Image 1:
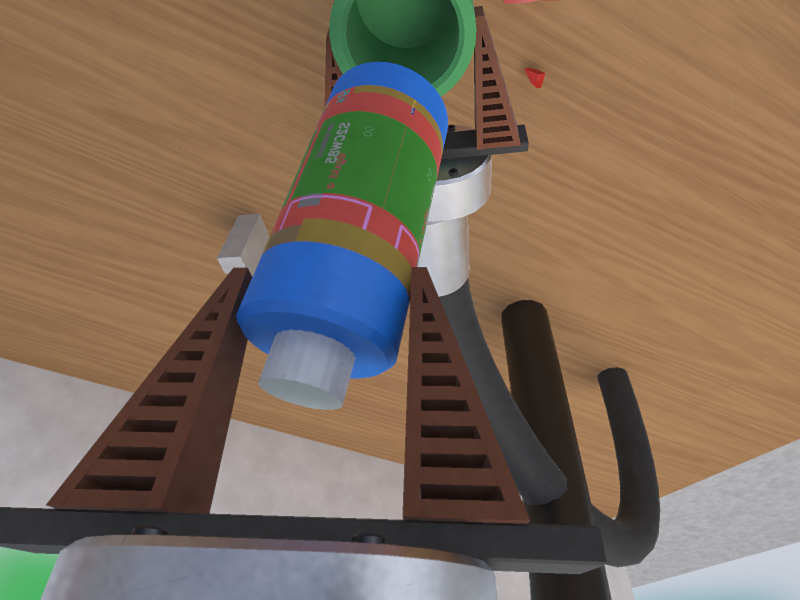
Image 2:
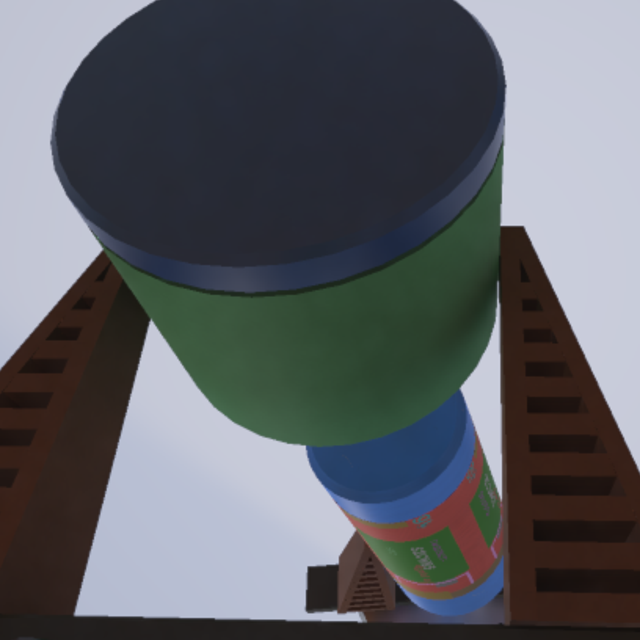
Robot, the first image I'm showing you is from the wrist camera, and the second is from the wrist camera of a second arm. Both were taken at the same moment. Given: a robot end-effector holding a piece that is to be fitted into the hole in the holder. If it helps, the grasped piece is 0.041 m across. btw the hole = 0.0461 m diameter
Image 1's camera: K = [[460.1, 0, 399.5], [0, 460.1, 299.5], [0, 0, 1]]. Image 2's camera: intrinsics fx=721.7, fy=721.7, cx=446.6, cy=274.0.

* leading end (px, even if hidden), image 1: (389, 115)
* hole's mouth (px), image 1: (402, 40)
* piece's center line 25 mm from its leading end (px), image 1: (373, 166)
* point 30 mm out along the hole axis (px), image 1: (399, 78)
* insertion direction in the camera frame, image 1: [0.04, -0.80, 0.59]
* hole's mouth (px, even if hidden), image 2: (340, 298)
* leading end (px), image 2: (382, 419)
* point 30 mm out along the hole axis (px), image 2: (360, 373)
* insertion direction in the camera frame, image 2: [-0.03, -0.59, -0.81]
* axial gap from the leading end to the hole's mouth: 51.0 mm
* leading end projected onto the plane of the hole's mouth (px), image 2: (354, 304)
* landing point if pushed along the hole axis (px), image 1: (396, 44)
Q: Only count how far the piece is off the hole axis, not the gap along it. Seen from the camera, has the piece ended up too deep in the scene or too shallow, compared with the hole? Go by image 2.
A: Too shallow
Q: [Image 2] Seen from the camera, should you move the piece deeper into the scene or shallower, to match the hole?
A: Deeper
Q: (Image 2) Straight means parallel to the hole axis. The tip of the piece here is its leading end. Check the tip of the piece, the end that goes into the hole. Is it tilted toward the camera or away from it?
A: Away from it
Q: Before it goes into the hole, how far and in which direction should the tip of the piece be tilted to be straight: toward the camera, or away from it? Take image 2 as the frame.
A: 8° toward the camera
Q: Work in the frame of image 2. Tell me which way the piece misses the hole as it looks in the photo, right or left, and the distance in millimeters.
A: Right, 2.2 millimeters
